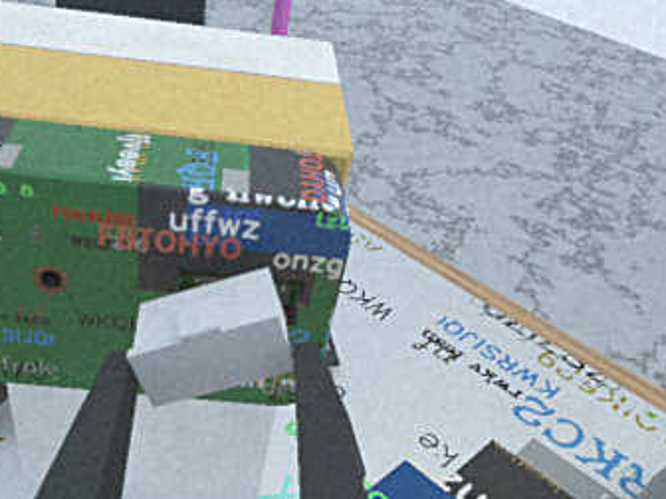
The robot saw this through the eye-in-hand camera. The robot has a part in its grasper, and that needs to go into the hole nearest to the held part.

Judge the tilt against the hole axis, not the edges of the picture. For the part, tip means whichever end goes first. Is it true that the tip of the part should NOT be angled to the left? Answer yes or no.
yes
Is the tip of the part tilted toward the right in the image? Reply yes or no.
no
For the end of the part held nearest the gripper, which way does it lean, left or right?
right
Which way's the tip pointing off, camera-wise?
Away from the camera.
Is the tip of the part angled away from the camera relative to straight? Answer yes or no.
yes
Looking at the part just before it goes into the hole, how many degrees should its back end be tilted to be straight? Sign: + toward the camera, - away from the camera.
-6°
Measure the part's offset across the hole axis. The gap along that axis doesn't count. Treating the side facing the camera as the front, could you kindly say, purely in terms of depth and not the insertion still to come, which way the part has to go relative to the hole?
Toward the back
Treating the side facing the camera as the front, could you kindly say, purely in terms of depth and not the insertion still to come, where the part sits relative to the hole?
In front of it
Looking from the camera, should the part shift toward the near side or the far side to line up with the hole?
Far side
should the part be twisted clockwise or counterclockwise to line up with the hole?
clockwise
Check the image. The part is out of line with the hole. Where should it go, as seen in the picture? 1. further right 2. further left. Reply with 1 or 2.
1
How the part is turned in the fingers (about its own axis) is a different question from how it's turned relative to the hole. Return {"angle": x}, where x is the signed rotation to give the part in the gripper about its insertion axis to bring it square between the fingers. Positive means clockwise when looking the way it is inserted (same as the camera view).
{"angle": 13}
